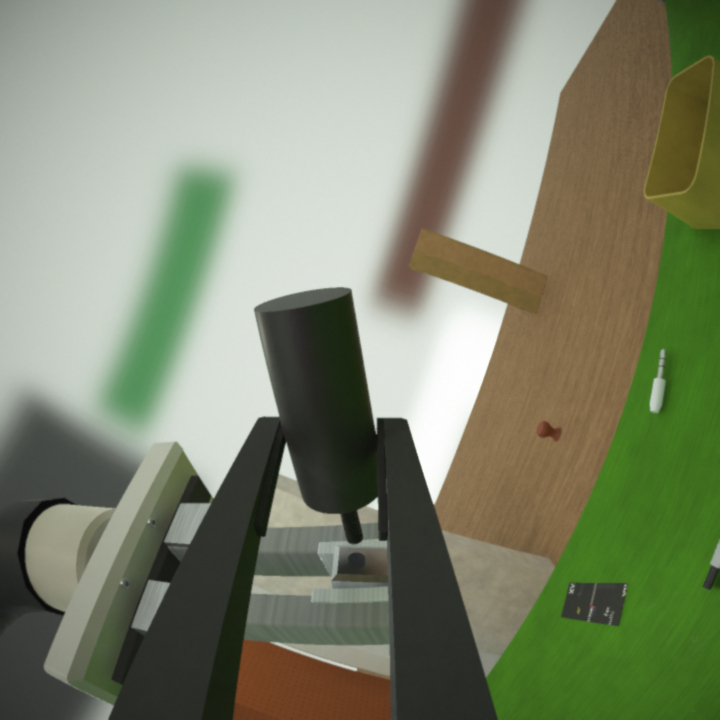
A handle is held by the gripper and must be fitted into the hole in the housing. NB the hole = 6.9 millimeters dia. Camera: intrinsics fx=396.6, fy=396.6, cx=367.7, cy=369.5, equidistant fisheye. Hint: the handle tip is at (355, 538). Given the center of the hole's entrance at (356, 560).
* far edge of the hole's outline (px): (356, 552)
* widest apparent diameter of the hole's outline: 19 px
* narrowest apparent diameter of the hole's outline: 16 px
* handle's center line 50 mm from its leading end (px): (326, 414)
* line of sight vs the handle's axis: 45.8°
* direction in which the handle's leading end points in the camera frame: [0.15, 0.92, 0.35]
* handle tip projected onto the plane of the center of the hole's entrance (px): (355, 549)
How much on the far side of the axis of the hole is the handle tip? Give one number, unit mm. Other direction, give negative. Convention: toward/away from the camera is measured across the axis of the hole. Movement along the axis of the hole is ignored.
4.7
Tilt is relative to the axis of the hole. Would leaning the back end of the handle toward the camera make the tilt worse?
No
